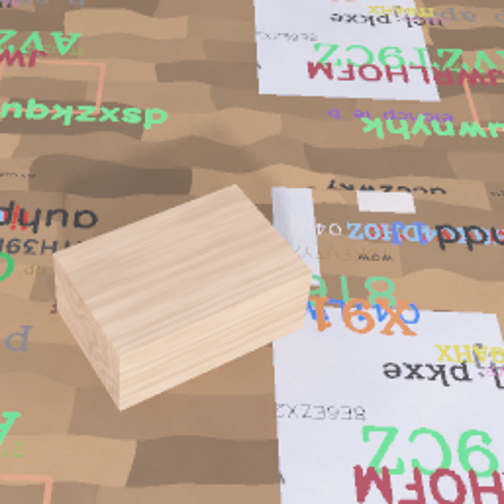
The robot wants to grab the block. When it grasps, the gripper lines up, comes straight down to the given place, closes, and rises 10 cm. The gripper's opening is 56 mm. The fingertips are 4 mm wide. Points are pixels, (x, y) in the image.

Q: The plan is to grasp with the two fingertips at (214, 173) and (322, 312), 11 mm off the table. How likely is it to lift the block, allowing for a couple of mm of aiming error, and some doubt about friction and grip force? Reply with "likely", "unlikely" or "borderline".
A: unlikely
